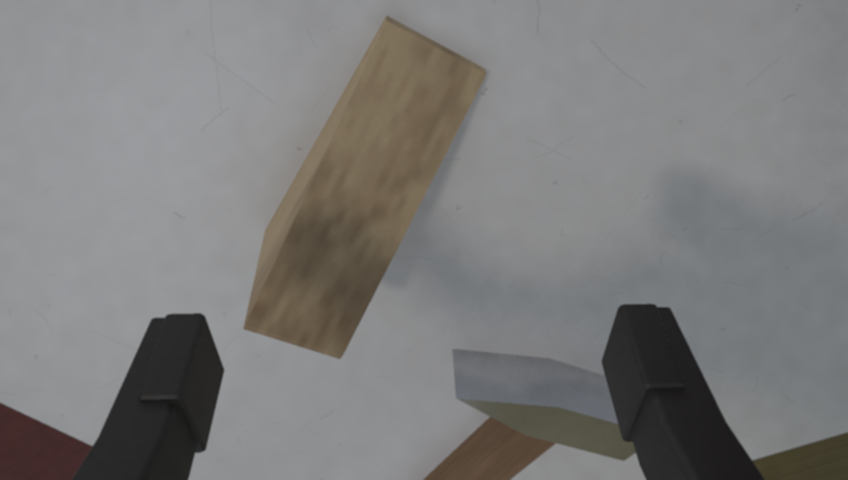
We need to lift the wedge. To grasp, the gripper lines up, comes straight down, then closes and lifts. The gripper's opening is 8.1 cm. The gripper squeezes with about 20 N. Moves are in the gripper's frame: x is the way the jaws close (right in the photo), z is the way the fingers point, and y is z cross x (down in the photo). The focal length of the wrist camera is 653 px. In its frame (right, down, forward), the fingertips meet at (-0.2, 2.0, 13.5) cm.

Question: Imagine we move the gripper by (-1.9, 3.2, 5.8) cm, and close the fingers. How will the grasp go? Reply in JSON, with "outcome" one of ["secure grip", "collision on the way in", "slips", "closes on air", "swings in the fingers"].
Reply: {"outcome": "secure grip"}

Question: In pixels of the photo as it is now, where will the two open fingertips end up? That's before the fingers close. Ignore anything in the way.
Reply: (215, 254) and (482, 248)

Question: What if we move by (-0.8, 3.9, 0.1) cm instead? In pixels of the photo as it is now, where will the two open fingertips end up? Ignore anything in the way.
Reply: (218, 438) and (545, 430)

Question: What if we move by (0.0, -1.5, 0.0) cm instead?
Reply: (198, 293) and (623, 284)

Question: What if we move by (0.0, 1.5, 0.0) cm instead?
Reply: (231, 385) and (595, 376)
